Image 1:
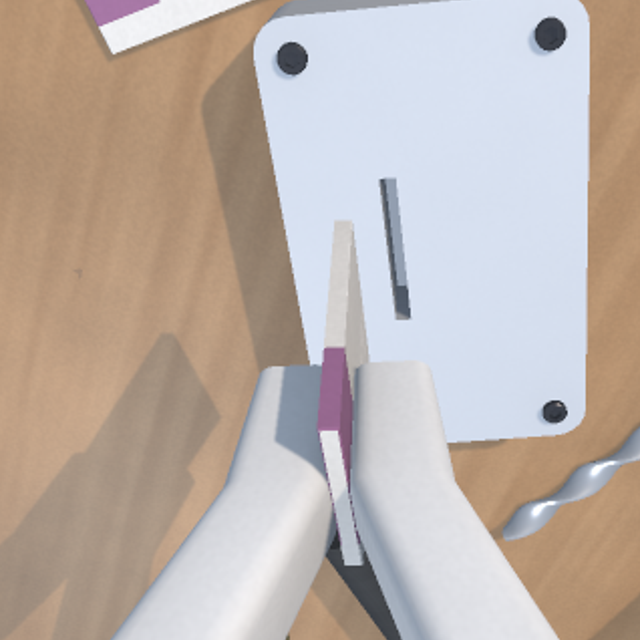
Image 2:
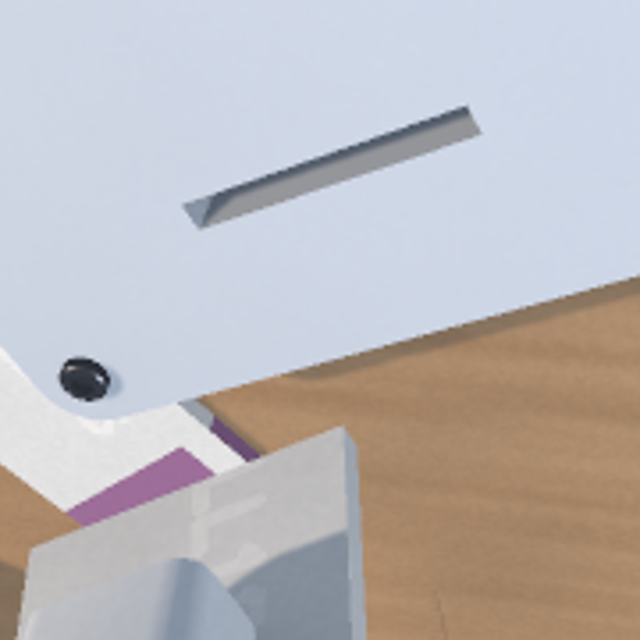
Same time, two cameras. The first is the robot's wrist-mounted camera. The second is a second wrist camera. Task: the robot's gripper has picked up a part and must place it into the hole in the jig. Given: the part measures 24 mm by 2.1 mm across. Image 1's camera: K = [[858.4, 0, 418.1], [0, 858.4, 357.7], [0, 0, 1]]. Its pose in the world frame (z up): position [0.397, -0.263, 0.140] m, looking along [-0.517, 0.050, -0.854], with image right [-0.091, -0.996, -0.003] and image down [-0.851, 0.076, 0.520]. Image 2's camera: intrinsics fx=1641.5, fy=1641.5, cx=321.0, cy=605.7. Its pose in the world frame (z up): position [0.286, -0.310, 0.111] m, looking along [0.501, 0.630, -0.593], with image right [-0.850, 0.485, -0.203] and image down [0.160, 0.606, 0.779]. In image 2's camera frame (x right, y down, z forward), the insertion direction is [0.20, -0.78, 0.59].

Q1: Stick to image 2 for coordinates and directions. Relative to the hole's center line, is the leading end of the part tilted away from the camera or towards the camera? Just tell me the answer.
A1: away
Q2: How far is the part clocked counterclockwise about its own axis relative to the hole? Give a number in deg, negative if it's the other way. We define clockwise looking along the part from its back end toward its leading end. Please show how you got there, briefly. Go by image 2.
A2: Across its leading end, its midline runs from x=39, y=556 to x=349, y=434
Matched to the hole, that would run from x=43, y=561 to x=346, y=428
So it's rolled about 3° clockwise
Answer: -3
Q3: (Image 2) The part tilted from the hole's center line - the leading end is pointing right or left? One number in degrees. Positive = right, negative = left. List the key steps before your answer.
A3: Leading end at x=189, y=497
10 mm back along its center line: x=183, y=603
If it were straight, that would be at x=149, y=613
The difference has a component of 28.4 px right
At about 15.85 px/mm, that's 28.4 / 15.85 = 1.8 mm
Its back end leans asin(1.8 / 10) = 10° that way, so its leading end points left
Answer: -10
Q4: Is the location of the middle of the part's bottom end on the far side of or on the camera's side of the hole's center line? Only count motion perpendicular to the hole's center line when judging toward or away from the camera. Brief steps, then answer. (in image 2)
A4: Image 2: leading end at x=189, y=497, hole at x=325, y=171
Image 1: leading end at x=353, y=295, hole at x=395, y=252
Let g be the gap along the axis, d the offset away from image 2's camera, and s the offset to the right in image 2
s ≈ -1.8 mm
In image 2 it looks 23.0 mm out along the axis: 0.63 g + 0.77 d + 0.01 s = 23.0
In image 1 it looks 5.8 mm out along the axis: 0.41 g - 0.53 d + 0.74 s = 5.8
Solving: g = 27.2 mm, d = 7.6 mm
Answer: far side
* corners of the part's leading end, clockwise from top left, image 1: x=334, y=219, x=352, y=218, x=369, y=360, x=354, y=361
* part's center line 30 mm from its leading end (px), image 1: x=343, y=488
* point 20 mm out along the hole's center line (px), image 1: x=392, y=312
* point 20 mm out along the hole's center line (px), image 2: x=264, y=359
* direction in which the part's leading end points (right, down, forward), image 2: [-0.02, -0.72, 0.70]
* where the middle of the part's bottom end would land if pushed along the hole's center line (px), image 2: x=277, y=237
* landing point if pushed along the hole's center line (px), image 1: x=365, y=215
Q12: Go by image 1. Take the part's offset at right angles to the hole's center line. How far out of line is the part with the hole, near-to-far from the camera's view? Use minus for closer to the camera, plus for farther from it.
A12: -5.6 mm
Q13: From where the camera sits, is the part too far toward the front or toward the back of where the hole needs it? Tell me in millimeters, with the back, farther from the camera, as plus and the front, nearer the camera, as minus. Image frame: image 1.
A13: -5.6 mm
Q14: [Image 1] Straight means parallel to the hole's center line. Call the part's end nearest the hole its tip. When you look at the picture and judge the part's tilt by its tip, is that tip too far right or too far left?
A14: The tip is too far left.
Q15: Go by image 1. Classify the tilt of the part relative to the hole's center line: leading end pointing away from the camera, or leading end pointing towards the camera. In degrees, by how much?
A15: towards, 14 deg
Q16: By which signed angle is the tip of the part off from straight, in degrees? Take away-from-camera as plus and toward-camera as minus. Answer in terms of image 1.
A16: -14°
